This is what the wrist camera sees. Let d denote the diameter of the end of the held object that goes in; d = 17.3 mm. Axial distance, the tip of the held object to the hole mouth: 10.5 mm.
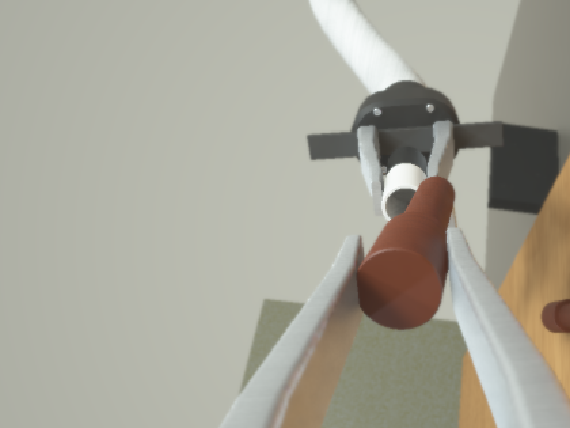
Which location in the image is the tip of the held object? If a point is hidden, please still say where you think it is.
[436, 195]
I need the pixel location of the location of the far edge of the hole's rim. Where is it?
[406, 225]
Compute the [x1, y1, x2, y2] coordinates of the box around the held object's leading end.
[416, 176, 455, 213]
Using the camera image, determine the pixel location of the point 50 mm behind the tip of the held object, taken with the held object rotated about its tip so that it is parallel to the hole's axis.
[441, 244]
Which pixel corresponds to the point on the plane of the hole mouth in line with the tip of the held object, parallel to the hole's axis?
[435, 187]
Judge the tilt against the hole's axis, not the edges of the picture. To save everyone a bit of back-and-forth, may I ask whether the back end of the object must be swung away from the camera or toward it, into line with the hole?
Away
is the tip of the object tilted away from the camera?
yes
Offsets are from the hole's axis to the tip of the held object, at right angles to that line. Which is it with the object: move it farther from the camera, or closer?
Move it farther from the camera, 9.4 mm.
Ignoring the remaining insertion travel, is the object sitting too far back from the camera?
No.
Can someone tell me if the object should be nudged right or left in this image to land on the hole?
It should be nudged left.
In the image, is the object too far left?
No
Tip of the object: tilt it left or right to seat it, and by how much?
Left by 8°
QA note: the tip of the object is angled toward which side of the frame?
Right
